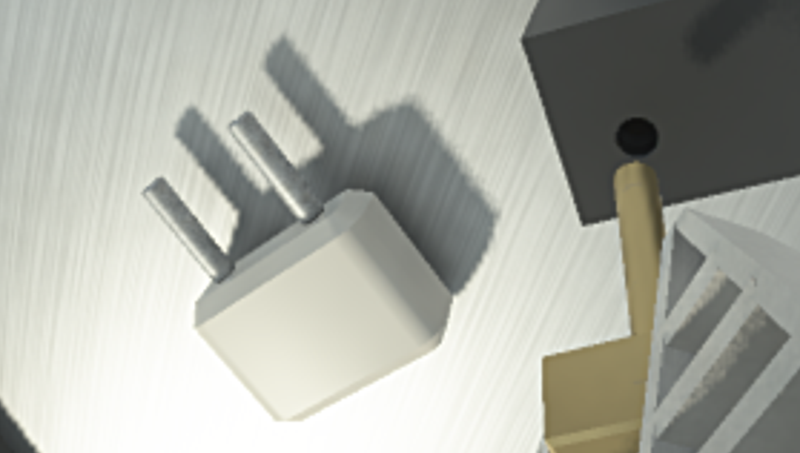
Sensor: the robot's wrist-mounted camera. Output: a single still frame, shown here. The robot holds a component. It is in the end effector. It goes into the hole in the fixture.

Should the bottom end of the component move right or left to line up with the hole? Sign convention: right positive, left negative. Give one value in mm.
0.1

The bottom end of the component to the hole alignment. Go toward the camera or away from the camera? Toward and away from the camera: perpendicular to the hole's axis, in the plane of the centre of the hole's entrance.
Toward

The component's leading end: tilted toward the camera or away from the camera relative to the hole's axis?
Toward

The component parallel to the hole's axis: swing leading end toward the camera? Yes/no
No

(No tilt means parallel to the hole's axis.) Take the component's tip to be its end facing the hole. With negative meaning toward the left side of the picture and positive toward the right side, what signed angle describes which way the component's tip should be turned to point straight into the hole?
+6°
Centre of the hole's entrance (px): (637, 137)
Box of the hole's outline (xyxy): [616, 117, 658, 157]
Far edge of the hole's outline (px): (637, 157)
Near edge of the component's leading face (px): (636, 162)
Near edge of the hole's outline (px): (638, 117)
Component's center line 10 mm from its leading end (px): (644, 244)
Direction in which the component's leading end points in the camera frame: [0.00, -0.72, 0.69]
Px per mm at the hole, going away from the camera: 8.5
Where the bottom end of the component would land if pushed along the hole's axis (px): (636, 143)
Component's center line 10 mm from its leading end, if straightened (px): (634, 221)
